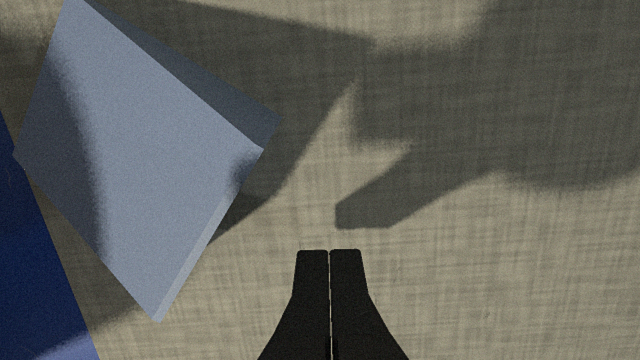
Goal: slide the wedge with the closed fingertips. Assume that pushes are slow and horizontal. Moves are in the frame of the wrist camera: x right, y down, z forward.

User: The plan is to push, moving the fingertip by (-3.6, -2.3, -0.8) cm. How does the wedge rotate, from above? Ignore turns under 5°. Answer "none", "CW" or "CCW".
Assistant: none

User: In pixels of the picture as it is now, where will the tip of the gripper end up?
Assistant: (184, 175)
